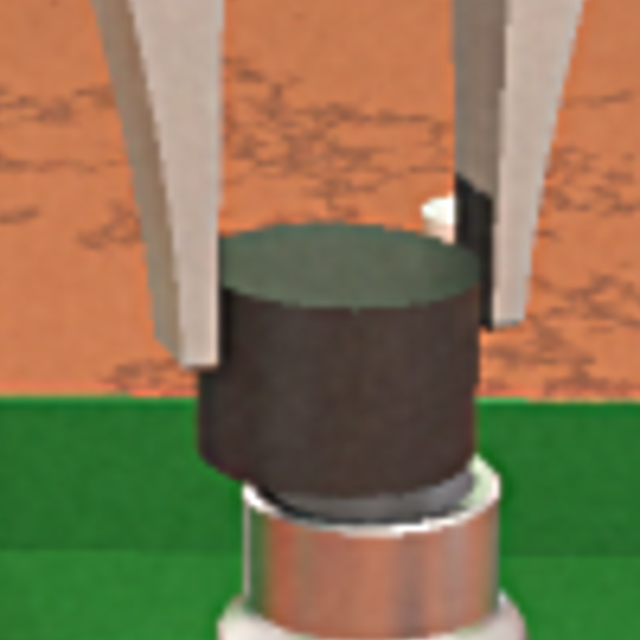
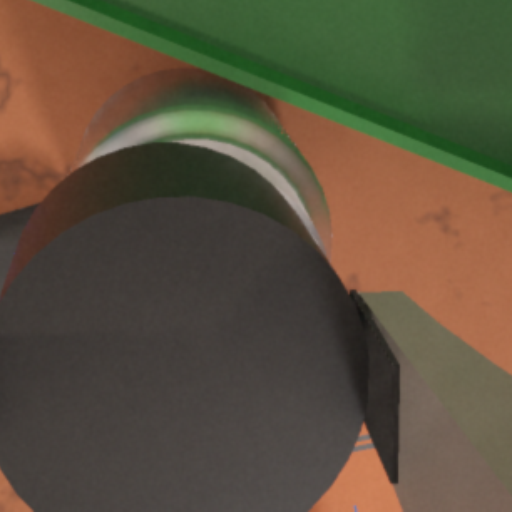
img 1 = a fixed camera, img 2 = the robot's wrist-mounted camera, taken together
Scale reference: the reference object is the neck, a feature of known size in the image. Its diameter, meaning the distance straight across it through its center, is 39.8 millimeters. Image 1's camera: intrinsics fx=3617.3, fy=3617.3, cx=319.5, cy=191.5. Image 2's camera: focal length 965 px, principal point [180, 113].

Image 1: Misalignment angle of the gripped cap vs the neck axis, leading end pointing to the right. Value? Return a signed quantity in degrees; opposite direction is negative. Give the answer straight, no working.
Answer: -2
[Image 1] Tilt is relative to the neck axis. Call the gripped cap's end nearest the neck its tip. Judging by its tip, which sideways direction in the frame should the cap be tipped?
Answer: Right
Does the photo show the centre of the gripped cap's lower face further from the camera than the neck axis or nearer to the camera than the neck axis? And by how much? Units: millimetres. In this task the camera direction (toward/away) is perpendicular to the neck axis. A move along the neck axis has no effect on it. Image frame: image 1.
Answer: further, 0.6 mm
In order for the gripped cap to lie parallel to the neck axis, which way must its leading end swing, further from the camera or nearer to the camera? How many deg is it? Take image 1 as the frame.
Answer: further, 1 degree
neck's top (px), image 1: [371, 479]
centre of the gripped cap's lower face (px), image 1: [334, 448]
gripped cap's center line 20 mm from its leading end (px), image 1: [339, 325]
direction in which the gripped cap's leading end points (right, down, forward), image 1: [-0.03, 0.96, 0.28]
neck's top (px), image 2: [199, 296]
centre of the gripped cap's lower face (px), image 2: [164, 292]
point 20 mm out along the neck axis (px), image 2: [205, 352]
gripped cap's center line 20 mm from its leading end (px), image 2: [171, 350]
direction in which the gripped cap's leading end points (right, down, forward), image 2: [-0.06, -0.17, 0.98]
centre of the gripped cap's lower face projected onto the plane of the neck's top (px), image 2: [164, 280]
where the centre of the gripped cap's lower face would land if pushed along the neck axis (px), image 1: [335, 478]
